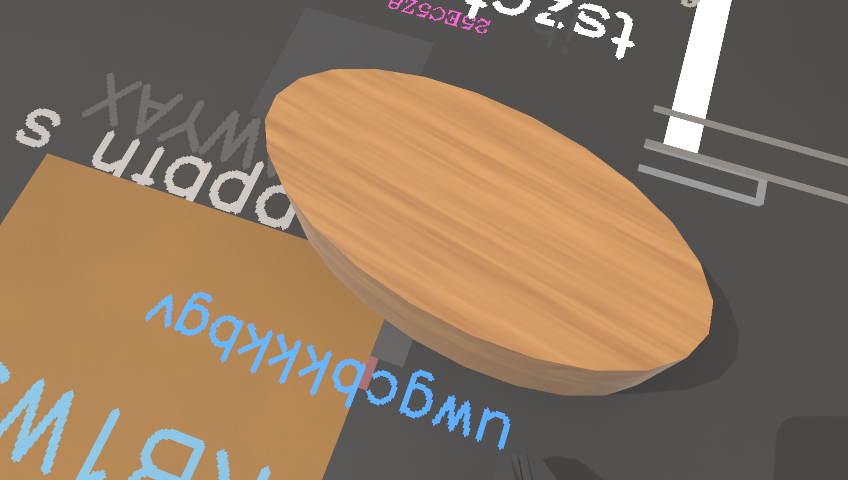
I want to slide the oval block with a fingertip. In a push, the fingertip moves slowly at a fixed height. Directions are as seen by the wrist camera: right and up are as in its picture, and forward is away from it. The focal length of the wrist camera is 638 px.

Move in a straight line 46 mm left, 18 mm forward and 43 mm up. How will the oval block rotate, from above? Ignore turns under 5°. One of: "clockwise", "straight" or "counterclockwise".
straight
